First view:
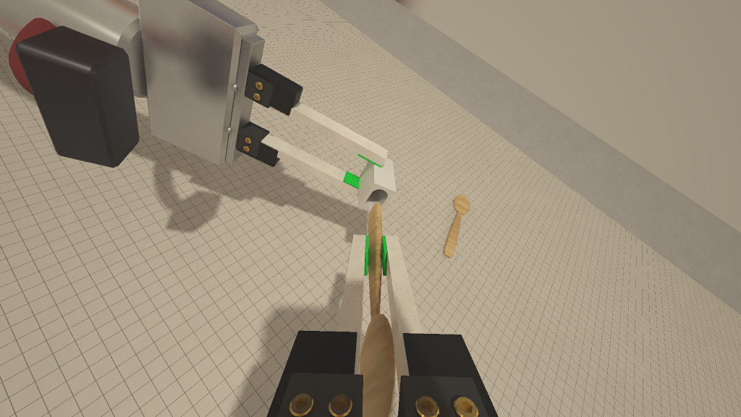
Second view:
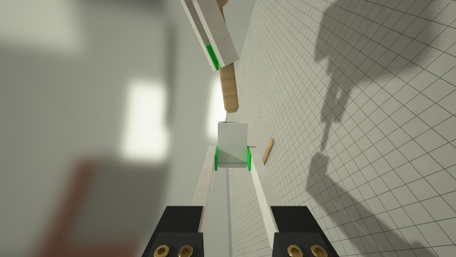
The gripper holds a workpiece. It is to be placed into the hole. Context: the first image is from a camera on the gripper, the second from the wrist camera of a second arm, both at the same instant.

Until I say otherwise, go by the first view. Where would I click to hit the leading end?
(374, 207)

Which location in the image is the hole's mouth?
(376, 199)

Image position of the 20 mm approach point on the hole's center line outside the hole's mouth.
(376, 219)

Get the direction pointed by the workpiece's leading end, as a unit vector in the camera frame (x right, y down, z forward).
[0.01, -0.58, 0.82]

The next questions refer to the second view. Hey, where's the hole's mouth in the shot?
(232, 122)

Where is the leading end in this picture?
(232, 112)

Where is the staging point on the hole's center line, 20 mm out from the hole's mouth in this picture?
(232, 100)

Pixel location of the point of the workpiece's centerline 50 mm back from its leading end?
(224, 54)

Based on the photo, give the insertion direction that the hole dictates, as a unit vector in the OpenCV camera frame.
[0.00, 0.99, 0.14]

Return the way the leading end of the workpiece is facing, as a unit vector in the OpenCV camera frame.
[0.14, 0.97, 0.22]

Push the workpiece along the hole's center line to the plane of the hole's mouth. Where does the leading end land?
(232, 122)

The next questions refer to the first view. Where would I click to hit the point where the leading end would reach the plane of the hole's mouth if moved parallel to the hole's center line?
(374, 198)

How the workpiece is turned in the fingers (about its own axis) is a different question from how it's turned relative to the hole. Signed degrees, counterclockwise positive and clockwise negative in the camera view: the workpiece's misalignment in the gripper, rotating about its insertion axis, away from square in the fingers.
-26°

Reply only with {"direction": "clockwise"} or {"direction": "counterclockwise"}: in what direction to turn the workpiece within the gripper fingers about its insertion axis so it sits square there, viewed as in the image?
{"direction": "counterclockwise"}

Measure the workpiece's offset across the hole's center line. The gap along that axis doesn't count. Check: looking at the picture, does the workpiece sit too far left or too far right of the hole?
Too far left

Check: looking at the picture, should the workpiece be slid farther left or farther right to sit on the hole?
Farther right

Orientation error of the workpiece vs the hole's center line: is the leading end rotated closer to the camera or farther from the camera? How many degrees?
Farther, 9 degrees

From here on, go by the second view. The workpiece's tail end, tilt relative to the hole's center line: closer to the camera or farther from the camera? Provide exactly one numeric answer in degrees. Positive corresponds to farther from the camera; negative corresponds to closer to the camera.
-5

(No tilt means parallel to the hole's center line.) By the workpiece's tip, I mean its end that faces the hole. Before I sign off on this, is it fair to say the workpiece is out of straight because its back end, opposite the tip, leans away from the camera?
No
